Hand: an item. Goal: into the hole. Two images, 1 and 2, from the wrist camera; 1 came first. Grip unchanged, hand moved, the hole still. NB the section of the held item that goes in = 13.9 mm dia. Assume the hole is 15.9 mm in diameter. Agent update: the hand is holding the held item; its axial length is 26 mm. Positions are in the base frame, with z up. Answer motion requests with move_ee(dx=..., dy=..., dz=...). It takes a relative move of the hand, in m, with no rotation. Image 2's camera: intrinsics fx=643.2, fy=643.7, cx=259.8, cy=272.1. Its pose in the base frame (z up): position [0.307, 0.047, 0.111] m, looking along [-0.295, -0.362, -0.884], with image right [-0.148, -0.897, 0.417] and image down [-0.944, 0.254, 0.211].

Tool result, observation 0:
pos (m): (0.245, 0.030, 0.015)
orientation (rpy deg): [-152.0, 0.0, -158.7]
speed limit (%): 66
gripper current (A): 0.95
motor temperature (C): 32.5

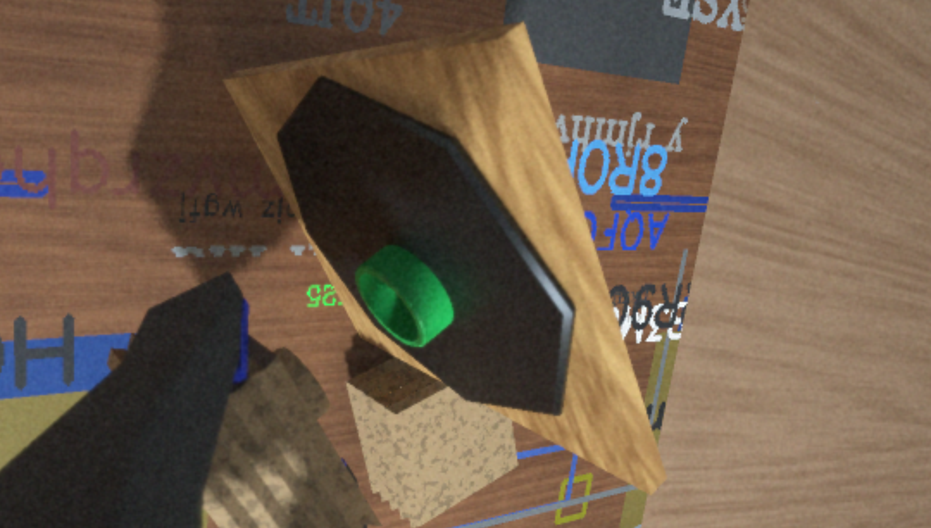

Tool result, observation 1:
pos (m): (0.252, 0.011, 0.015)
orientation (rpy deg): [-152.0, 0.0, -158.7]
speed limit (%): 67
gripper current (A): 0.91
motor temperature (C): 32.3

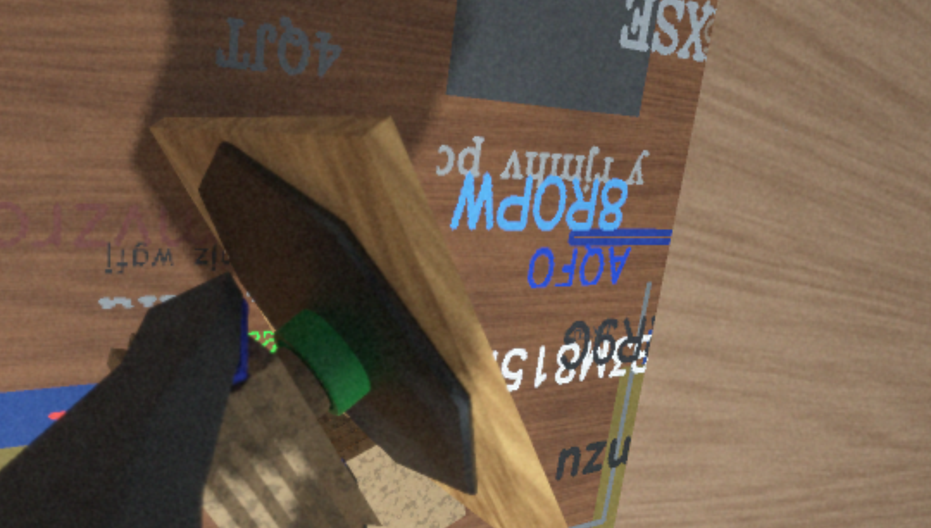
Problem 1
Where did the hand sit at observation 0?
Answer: (0.245, 0.030, 0.015)

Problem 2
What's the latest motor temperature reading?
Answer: 32.3 C

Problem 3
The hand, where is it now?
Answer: (0.252, 0.011, 0.015)
